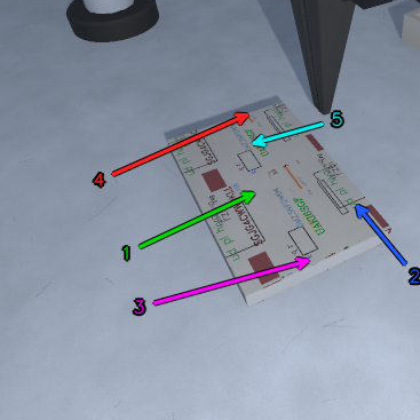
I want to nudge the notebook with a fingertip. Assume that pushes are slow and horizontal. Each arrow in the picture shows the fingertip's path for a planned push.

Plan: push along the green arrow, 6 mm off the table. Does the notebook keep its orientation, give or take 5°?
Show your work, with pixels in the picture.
The push goes from (140, 246) to (252, 193).
In the picture, it goes mostly right.
The center of mass is at (268, 186).
The push's line passes through the center of mass.
Pushing right, through the center of mass, slides it with almost no turn.
Answer: Yes.
